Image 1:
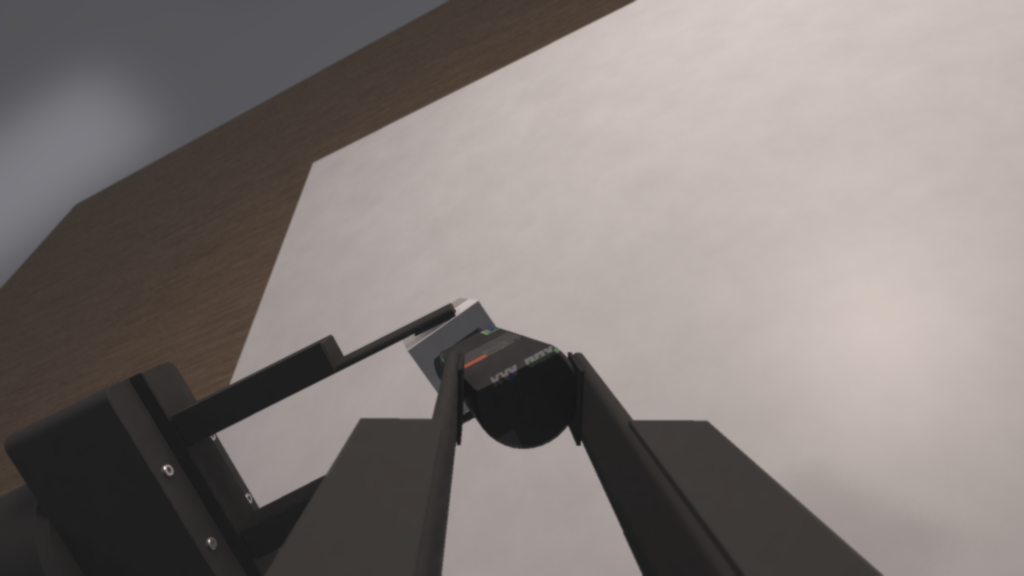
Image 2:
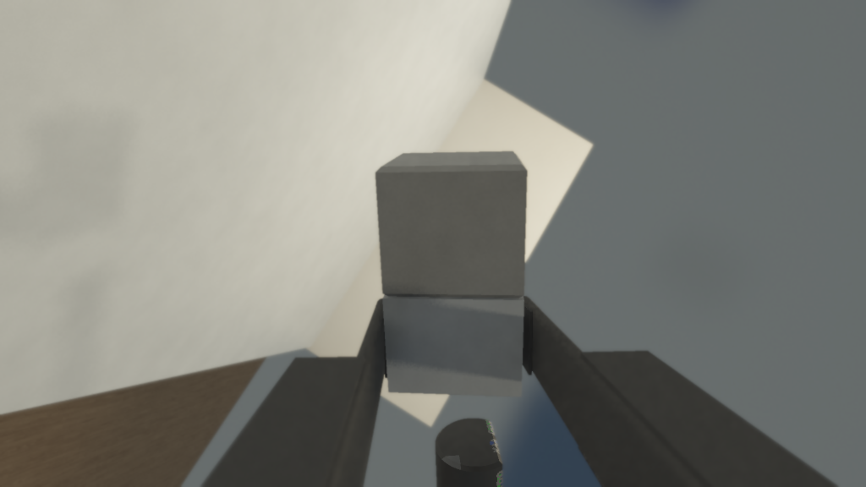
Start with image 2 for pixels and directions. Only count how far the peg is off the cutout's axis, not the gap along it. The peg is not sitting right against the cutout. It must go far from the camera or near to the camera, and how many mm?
Near to the camera, by 1 mm.
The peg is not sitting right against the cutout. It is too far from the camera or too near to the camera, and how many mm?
Too far from the camera, by 1 mm.
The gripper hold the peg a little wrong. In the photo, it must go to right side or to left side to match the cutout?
Left side
